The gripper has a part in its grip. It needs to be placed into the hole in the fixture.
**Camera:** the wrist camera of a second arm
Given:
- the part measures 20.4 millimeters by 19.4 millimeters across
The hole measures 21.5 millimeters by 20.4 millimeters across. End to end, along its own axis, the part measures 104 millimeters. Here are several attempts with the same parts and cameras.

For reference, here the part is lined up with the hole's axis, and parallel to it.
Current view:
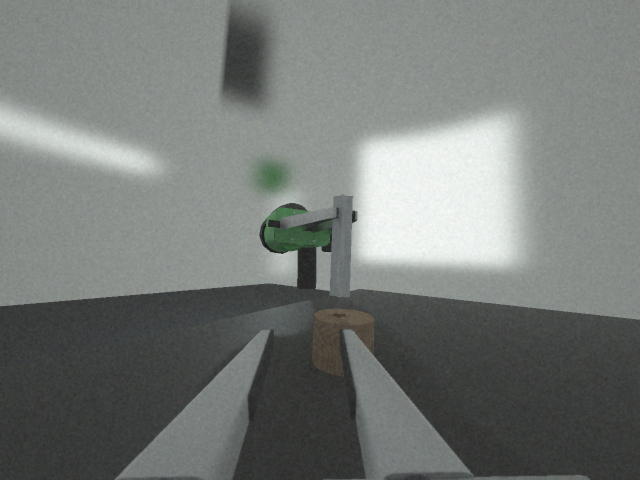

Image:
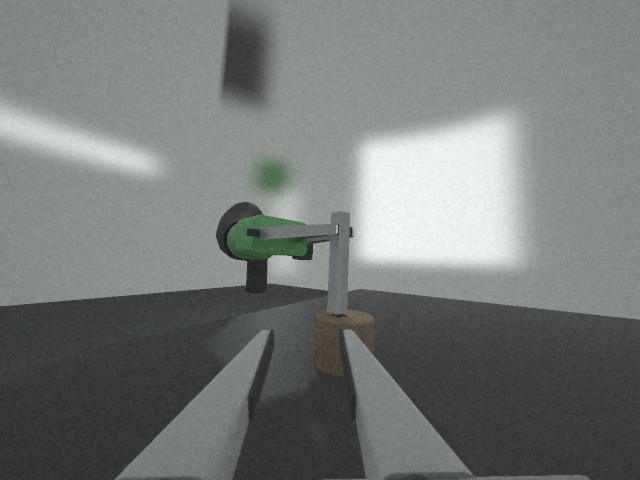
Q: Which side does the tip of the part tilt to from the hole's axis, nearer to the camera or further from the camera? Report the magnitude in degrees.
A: 0.0°

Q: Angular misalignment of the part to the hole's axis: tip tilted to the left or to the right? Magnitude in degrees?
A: 0.0°

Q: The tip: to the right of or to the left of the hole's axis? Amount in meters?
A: 0.0020 m left

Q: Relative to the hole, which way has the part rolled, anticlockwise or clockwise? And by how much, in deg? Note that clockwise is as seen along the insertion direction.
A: 0.8° clockwise
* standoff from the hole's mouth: 0.0026 m

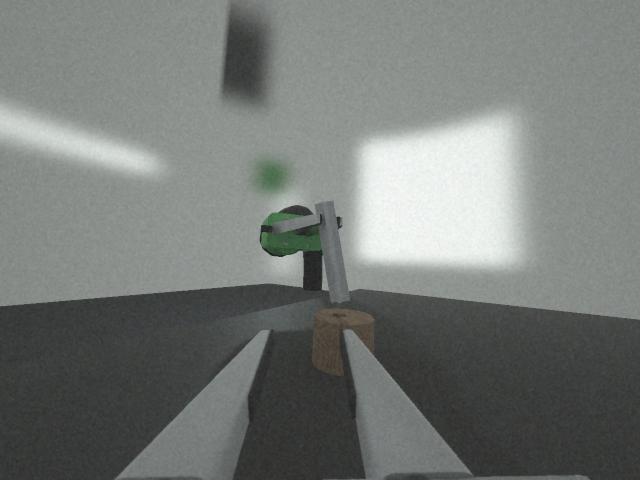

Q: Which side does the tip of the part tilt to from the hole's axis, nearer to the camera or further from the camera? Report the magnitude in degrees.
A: 5.8° further

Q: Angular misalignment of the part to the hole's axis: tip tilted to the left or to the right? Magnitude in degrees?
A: 11.5° right

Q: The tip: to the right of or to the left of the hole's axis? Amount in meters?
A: 0.0013 m right

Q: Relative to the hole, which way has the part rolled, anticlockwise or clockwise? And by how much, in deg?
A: 3.4° clockwise
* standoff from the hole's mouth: 0.0142 m

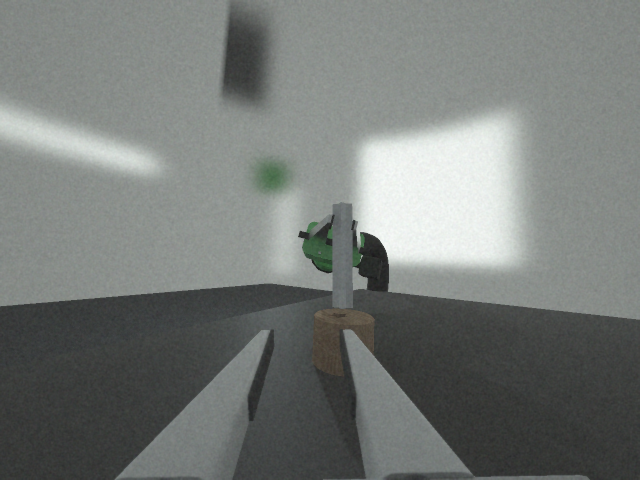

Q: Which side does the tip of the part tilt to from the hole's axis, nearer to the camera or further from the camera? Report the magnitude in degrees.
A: 0.7° further

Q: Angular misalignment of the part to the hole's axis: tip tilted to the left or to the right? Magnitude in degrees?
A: 2.1° right

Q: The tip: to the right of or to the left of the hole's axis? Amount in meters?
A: 0.0035 m right

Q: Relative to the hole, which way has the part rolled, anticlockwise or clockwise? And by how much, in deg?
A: 3.0° clockwise
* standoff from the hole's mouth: 0.0099 m

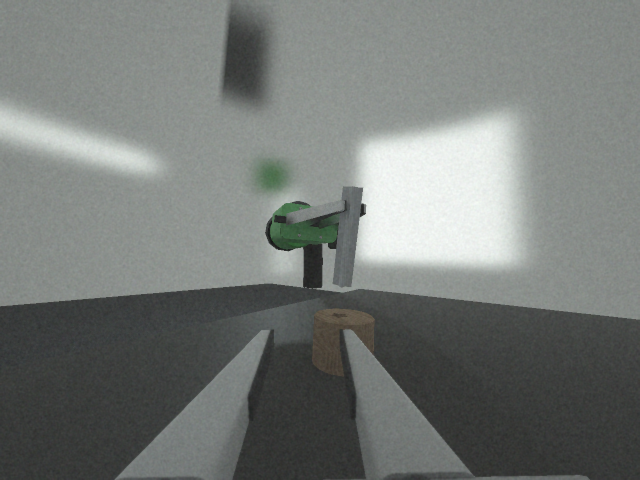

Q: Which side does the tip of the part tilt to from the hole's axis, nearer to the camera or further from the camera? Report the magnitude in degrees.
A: 14.1° further

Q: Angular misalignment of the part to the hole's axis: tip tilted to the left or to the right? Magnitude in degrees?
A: 4.2° left

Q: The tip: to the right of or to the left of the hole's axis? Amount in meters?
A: 0.0021 m right

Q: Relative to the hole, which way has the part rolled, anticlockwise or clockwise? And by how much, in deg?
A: 1.5° clockwise
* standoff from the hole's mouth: 0.0299 m

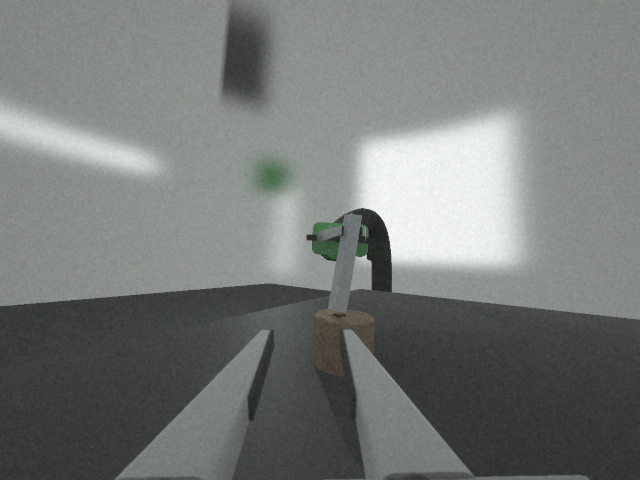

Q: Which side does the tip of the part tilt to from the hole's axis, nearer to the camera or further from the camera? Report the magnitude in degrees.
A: 7.0° nearer

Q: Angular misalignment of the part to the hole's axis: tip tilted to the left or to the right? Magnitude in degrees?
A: 7.8° left

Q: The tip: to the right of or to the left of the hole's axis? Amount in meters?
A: 0.0013 m left

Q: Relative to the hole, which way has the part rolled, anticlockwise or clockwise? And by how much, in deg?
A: 14.9° clockwise
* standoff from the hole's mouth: 0.0041 m

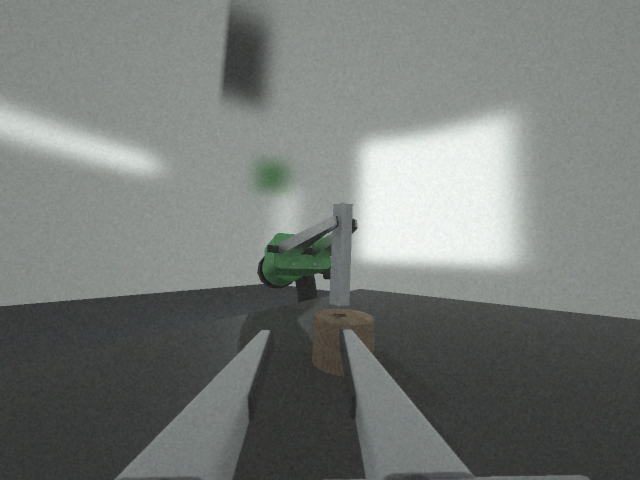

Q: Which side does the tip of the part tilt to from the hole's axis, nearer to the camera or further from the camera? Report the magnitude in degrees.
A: 0.1° further

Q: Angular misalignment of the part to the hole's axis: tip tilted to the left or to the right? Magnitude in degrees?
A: 0.1° left

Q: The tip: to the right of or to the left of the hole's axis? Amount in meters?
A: 0.0000 m

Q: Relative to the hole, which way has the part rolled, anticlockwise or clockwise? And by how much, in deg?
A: 0.0°
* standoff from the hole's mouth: 0.0112 m

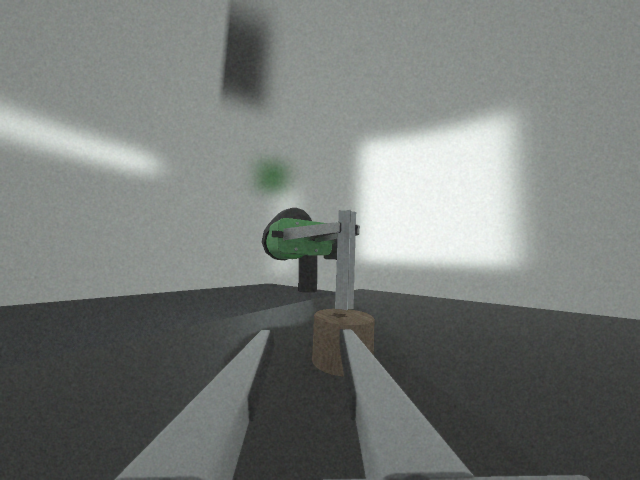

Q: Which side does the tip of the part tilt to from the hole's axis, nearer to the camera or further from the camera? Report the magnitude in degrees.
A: 0.0°

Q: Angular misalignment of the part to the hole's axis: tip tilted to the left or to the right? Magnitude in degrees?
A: 0.0°

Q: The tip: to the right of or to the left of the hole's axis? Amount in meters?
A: 0.0040 m right

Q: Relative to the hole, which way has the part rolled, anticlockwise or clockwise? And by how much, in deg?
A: 24.7° anticlockwise
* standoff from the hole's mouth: 0.0058 m
